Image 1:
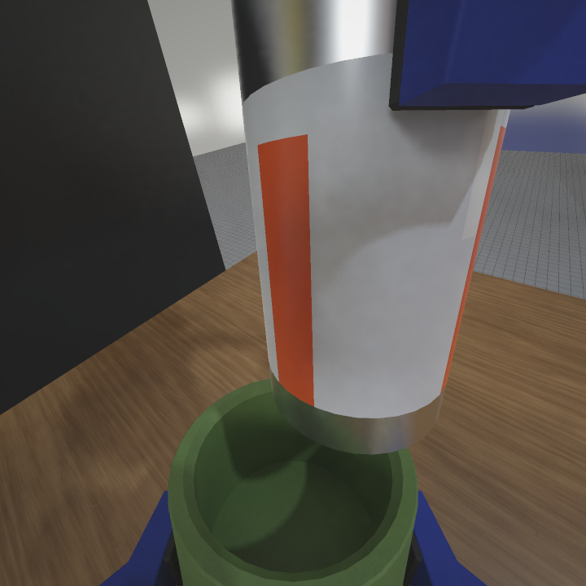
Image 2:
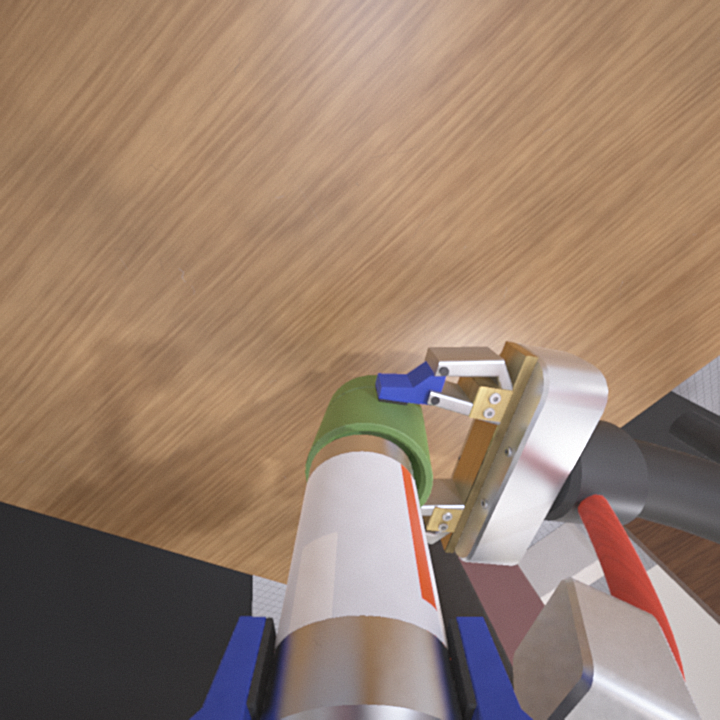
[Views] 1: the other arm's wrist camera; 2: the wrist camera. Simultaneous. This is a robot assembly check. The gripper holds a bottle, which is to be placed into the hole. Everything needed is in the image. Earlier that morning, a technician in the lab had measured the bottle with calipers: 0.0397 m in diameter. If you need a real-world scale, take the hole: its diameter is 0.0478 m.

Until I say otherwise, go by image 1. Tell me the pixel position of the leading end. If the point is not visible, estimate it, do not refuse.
(350, 384)

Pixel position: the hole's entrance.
(292, 443)

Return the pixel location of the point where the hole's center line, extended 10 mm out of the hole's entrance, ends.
(292, 410)

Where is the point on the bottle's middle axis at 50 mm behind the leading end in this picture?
(360, 166)

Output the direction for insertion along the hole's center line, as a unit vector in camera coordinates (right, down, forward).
[0.00, 0.96, 0.29]

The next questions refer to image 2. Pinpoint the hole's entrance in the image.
(367, 478)

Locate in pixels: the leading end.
(361, 472)

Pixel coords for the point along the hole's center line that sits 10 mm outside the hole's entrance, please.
(365, 495)

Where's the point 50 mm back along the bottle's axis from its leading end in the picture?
(361, 620)

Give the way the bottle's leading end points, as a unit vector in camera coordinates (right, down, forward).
[0.00, -0.42, 0.91]

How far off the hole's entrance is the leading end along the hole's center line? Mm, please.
14.1 mm

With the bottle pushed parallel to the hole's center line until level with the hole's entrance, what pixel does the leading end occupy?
(364, 450)

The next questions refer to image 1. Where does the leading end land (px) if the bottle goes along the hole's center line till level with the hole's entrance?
(347, 429)

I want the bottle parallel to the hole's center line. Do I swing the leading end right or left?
left

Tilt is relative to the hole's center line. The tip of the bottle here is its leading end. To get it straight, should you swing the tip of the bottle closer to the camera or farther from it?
closer

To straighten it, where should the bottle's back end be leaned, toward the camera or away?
It should be leaned away from the camera.

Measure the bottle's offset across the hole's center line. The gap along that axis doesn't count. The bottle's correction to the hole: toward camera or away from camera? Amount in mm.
Toward camera, 6.5 mm.
